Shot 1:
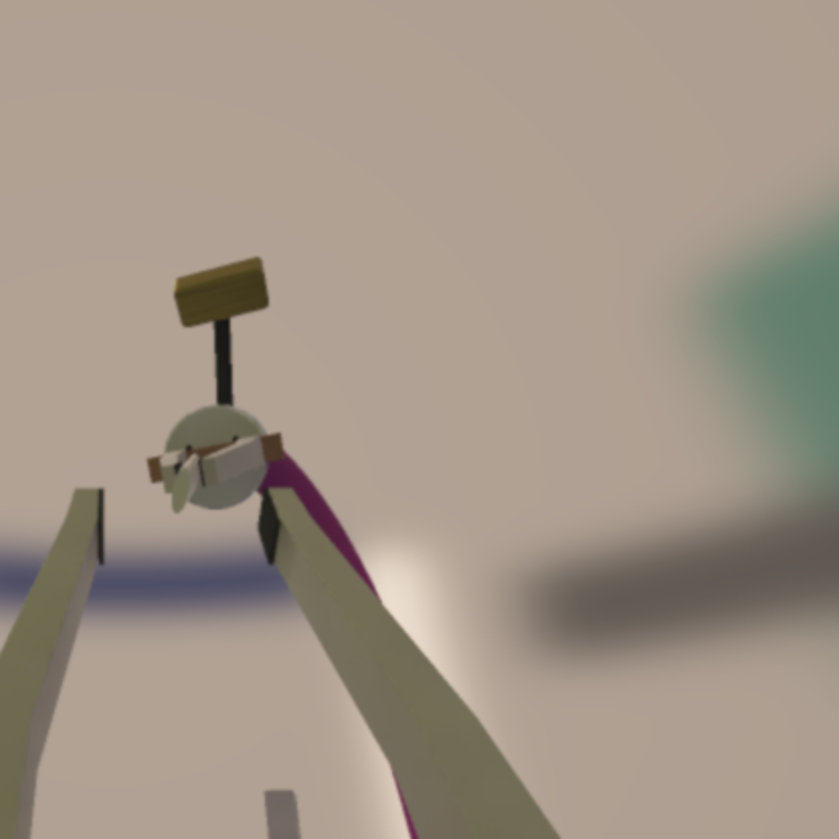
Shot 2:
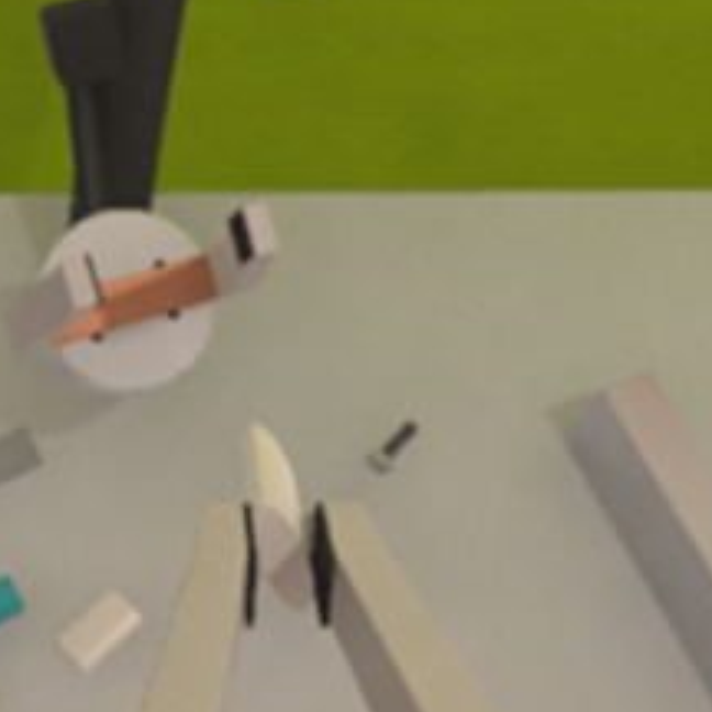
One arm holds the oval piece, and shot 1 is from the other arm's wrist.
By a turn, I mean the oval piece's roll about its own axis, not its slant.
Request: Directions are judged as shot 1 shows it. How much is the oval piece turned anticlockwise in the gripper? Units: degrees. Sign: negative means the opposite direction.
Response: -22
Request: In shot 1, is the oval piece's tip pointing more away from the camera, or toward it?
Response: toward
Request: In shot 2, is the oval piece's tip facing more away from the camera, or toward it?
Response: away
